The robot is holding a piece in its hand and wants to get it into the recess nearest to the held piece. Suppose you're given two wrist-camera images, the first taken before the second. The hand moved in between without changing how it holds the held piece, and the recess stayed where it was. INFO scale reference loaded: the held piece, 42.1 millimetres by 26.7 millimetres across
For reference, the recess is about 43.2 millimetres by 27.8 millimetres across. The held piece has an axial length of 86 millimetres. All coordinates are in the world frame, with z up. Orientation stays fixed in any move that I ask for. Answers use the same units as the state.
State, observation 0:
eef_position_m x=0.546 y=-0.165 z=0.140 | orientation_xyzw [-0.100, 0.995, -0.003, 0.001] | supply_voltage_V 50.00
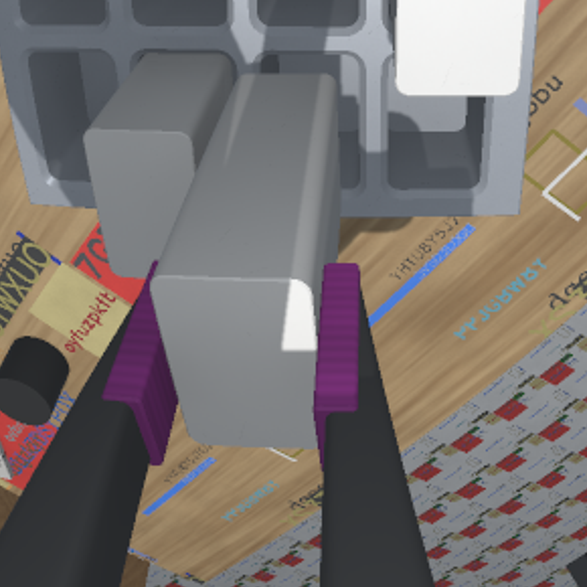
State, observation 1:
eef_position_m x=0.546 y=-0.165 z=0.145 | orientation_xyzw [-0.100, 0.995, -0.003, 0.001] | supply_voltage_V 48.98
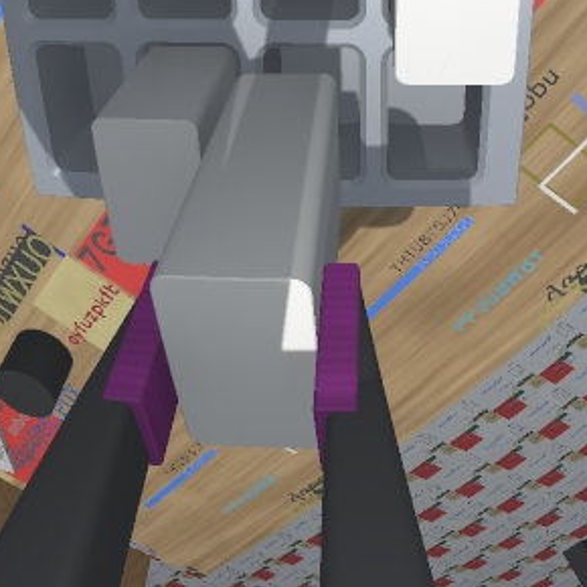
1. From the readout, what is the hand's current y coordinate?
-0.165 m
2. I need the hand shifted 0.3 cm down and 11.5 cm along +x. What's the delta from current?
x=0.115 y=0.000 z=-0.003
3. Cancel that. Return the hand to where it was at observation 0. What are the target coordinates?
x=0.546 y=-0.165 z=0.140
